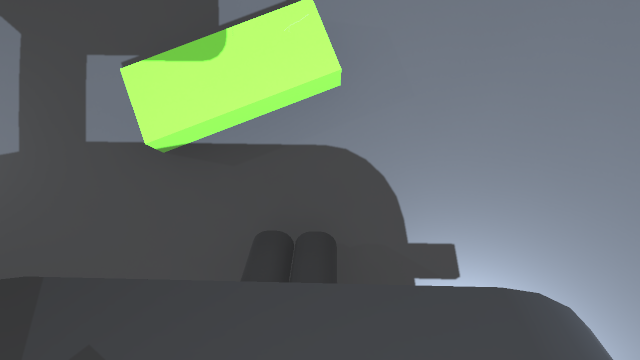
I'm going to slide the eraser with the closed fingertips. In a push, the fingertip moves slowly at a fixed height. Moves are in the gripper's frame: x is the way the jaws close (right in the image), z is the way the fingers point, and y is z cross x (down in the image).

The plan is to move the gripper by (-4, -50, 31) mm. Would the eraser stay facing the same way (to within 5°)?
No
